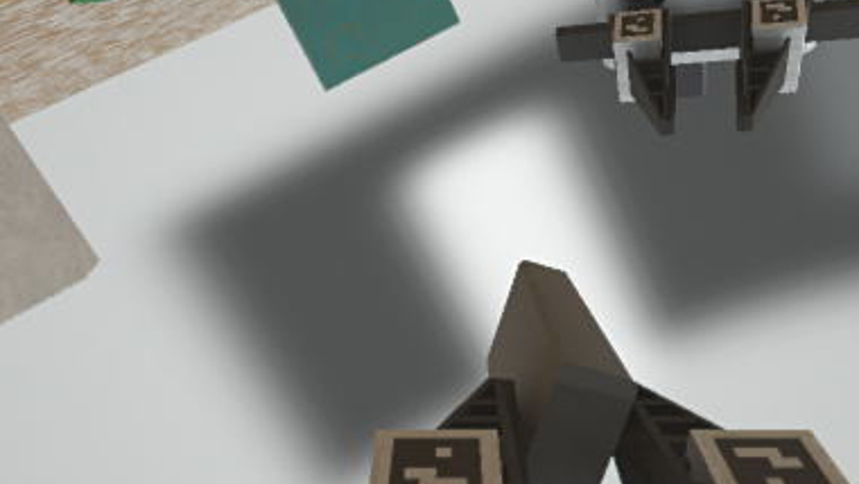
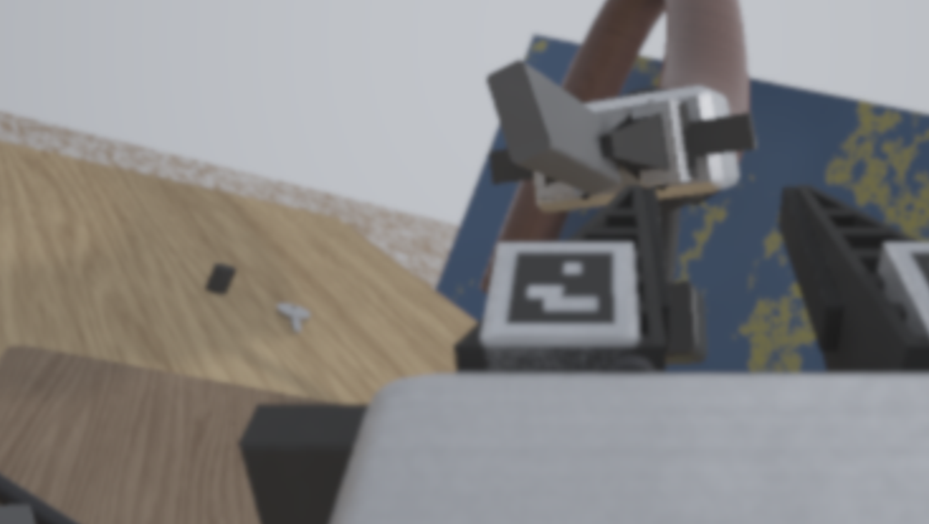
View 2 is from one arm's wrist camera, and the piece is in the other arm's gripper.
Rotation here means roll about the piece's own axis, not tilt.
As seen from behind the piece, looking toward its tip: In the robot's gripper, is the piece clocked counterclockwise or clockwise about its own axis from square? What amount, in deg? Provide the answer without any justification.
Clockwise, 17 degrees
